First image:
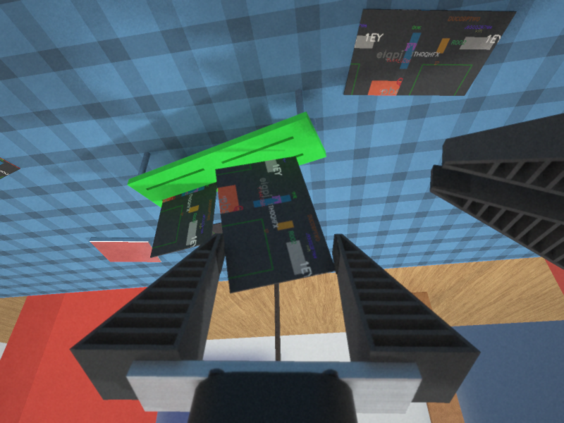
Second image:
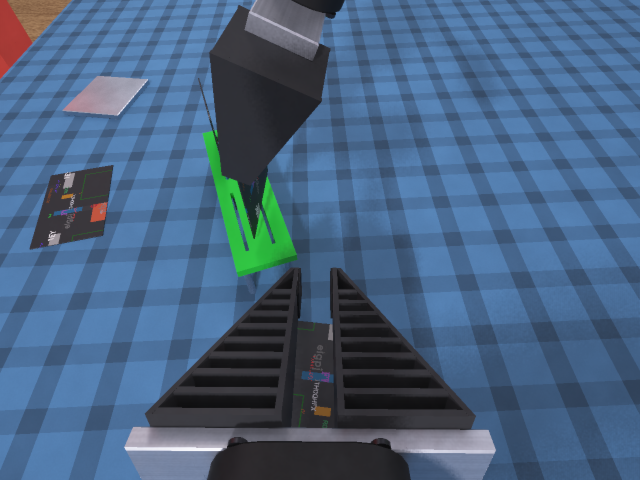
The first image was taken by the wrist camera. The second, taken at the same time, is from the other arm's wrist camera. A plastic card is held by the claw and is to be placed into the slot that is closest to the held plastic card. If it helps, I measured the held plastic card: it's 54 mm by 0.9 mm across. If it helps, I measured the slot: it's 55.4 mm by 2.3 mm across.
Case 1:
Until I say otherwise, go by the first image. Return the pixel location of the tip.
(256, 162)
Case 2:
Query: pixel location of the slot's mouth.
(255, 150)
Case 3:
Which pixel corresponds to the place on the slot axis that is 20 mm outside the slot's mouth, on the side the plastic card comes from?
(255, 173)
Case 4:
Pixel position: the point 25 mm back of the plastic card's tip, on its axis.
(262, 190)
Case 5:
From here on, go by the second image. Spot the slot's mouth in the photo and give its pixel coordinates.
(263, 213)
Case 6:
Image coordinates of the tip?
(261, 203)
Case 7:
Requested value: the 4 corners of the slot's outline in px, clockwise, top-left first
(253, 187), (256, 186), (275, 242), (272, 243)
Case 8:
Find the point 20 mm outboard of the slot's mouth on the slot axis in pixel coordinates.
(259, 192)
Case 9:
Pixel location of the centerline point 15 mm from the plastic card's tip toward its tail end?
(258, 190)
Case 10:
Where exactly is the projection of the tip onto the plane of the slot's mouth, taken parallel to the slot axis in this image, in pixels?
(263, 213)
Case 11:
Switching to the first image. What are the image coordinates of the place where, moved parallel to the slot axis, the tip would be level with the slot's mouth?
(256, 150)
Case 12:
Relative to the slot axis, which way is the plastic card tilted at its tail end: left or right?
Right
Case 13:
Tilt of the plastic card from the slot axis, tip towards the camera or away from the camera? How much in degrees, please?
5 deg away
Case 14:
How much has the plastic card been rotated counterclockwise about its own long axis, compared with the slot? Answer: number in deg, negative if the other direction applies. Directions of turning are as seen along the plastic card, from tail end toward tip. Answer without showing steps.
-24
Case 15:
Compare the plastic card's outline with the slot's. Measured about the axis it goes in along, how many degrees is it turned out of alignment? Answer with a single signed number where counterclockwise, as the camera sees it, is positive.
-24 degrees
